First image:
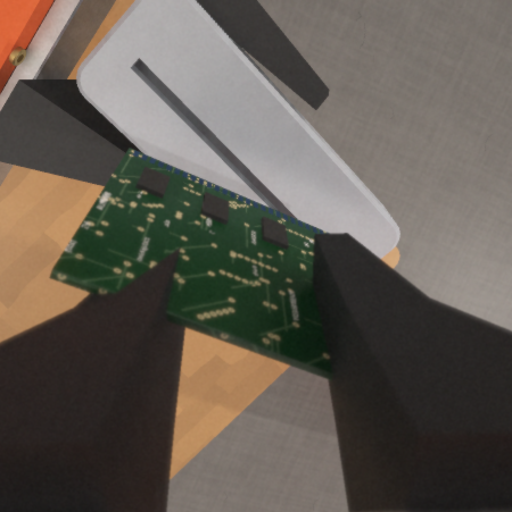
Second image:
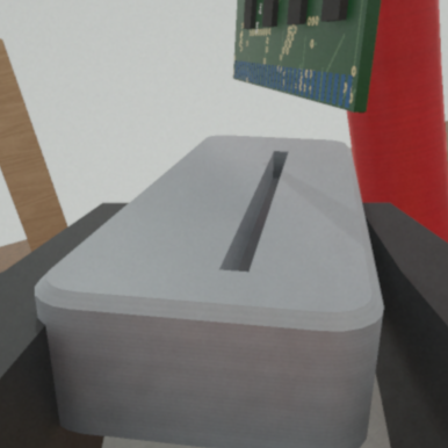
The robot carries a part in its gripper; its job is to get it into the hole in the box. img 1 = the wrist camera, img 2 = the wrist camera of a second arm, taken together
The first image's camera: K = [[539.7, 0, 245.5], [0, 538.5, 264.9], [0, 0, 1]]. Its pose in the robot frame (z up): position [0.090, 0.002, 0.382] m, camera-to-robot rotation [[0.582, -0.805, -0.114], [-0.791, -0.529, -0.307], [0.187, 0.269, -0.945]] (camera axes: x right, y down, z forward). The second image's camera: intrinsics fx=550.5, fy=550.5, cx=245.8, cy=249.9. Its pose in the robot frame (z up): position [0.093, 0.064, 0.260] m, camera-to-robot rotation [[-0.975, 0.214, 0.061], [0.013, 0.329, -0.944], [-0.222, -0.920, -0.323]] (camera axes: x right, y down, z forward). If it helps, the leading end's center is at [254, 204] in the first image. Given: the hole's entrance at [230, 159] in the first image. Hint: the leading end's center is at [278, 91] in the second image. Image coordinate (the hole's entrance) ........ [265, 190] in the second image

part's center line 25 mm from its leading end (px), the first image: [256, 250]
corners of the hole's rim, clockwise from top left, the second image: [273, 150], [288, 151], [248, 272], [218, 269]
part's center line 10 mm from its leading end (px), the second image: [283, 26]
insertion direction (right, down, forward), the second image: [-0.02, 0.93, 0.37]
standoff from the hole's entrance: 15 mm
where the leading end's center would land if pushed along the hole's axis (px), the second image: [274, 177]
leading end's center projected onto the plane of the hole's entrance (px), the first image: [253, 185]
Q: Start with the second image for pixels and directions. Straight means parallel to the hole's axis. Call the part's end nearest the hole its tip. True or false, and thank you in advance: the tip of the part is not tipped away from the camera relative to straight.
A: True
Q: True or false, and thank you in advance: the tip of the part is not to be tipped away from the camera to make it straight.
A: False
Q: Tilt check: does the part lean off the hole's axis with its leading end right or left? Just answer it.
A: left
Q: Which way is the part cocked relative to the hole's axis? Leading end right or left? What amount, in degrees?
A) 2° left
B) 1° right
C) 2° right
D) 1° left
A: A
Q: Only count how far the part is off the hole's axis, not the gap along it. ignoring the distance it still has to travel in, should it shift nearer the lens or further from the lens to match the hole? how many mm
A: nearer the lens, 9 mm
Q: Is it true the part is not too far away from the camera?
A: No
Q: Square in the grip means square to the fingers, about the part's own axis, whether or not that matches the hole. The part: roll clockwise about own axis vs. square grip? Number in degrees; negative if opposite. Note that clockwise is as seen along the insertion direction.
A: 26
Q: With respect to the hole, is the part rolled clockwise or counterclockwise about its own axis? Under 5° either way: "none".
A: counterclockwise
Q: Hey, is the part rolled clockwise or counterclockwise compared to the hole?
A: counterclockwise
